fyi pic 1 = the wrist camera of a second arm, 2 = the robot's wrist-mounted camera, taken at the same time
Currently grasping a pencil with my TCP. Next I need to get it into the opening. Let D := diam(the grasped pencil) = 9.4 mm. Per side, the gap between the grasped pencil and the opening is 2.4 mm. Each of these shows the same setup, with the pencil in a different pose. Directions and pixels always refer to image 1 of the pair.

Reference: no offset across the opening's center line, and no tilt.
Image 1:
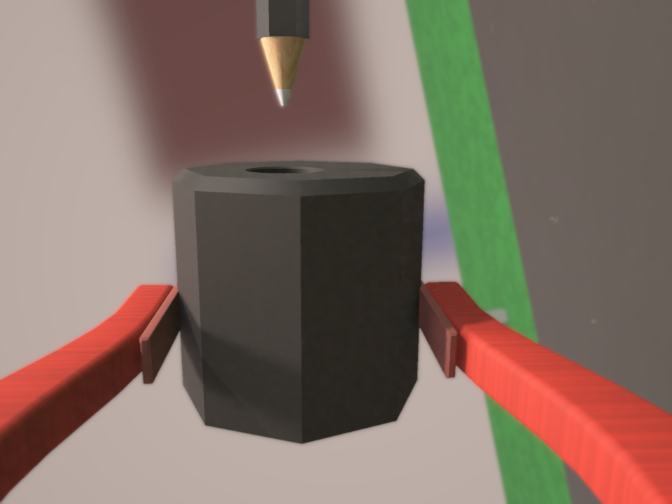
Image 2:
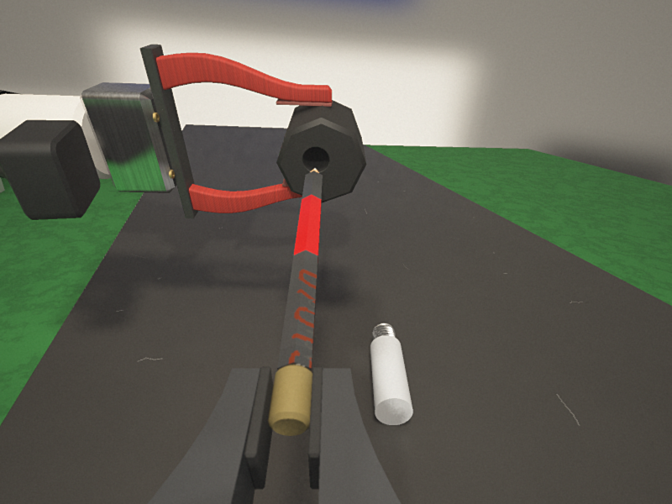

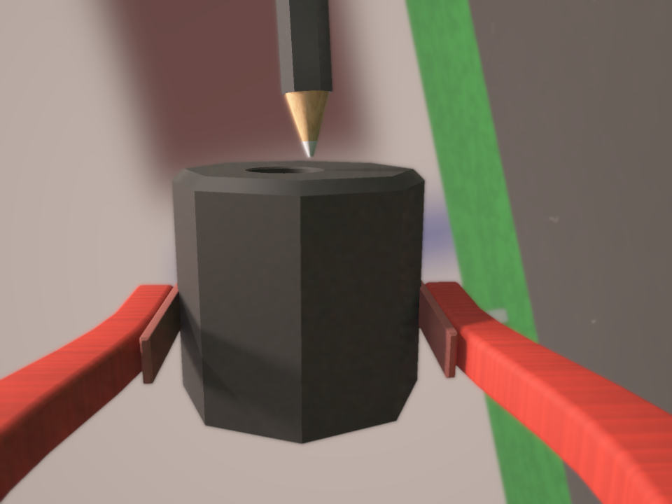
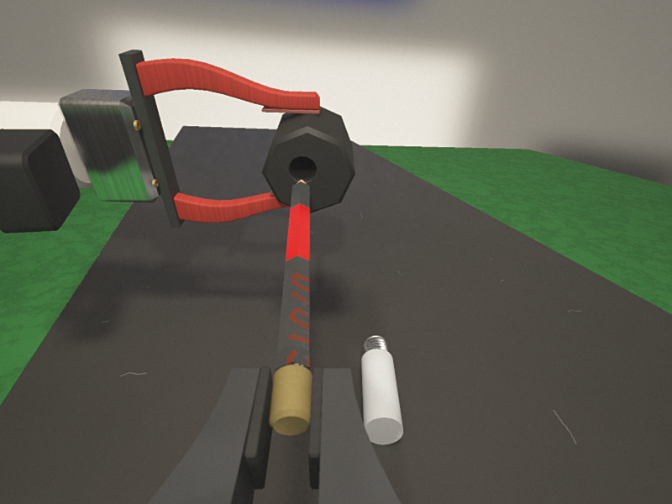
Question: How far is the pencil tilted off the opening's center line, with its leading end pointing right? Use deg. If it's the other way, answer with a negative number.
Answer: 2.9
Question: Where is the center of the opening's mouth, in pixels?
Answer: (284, 169)
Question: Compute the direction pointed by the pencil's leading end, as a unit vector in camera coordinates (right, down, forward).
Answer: [0.05, 0.98, 0.17]
